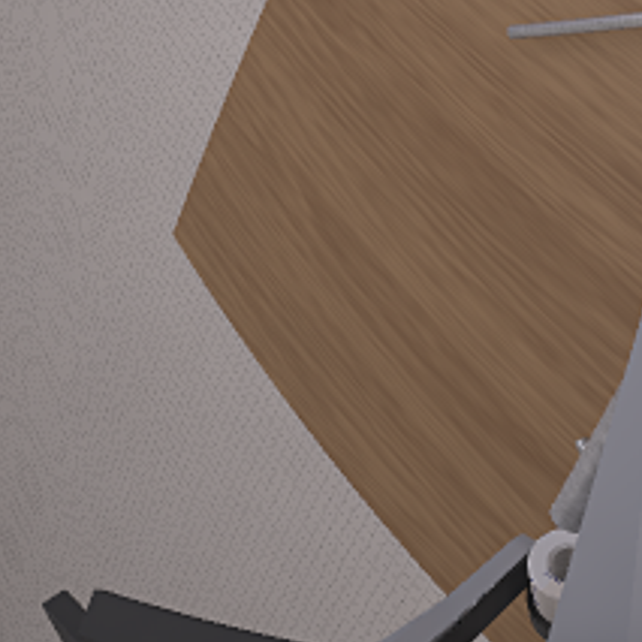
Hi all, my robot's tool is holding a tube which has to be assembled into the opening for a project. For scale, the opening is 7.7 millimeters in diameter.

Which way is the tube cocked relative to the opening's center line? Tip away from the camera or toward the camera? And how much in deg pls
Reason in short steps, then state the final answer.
Tip at [570, 515]
10 mm back along its center line: [588, 486]
If it were straight, that would be at [568, 489]
The difference has a component of 3.4 px away from the camera
At about 5.05 px/mm, that's 3.4 / 5.05 = 0.7 mm
Its tail end leans asin(0.7 / 10) = 4° that way, so its tip points toward the camera
=> Toward, 4°
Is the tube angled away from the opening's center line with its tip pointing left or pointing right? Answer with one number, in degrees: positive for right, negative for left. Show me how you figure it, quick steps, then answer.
Tip at [570, 515]
10 mm back along its center line: [588, 486]
If it were straight, that would be at [568, 489]
The difference has a component of 20.1 px right
At about 6.16 px/mm, that's 20.1 / 6.16 = 3.3 mm
Its tail end leans asin(3.3 / 10) = 19° that way, so its tip points left
=> -19
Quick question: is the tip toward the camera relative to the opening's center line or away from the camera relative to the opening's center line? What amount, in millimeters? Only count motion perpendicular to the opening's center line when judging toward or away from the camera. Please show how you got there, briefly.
Tip at [570, 515], opening at [572, 563]
Gap along the axis ≈ 13.1 mm
Pushed straight in, it lands at [574, 547]
Its miss has a component of 16.0 px away from the camera
Scale that way ≈ 4.73 px/mm
Offset = 16.0 / 4.73 = 3.4 mm
=> Away, 3.4 mm
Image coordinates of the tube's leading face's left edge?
[550, 513]
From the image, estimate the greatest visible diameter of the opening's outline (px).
44 px
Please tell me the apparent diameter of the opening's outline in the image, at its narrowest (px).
36 px
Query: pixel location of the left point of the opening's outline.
[550, 564]
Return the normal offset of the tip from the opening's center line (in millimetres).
3.4 mm
